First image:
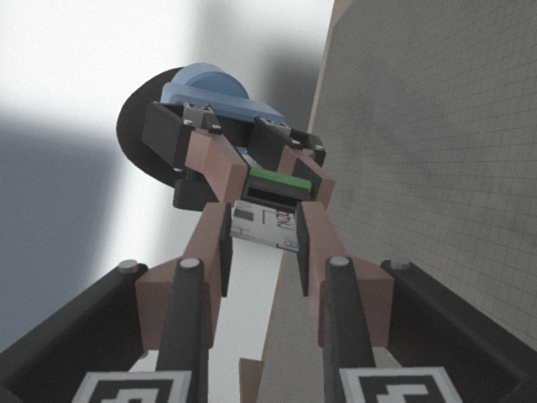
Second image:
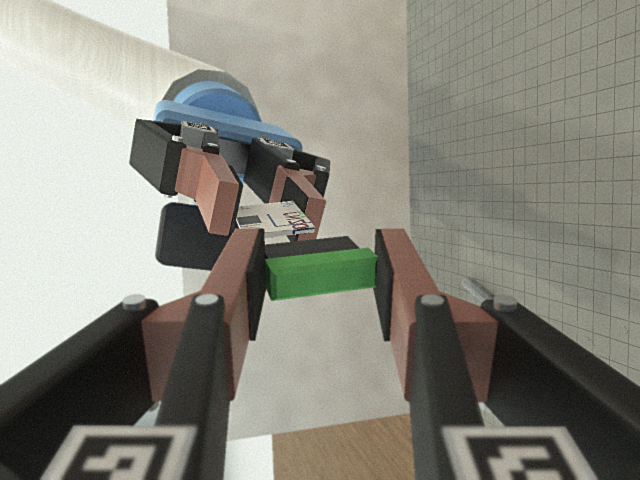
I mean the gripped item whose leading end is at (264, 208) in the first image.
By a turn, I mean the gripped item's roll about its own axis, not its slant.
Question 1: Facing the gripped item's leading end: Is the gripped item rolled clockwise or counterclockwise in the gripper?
Counterclockwise
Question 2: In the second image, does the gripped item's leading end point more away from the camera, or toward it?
Toward
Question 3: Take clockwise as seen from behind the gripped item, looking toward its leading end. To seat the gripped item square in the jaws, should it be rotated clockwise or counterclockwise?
Counterclockwise
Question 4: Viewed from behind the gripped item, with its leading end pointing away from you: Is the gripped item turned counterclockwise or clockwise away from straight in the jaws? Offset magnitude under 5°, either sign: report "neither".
Clockwise
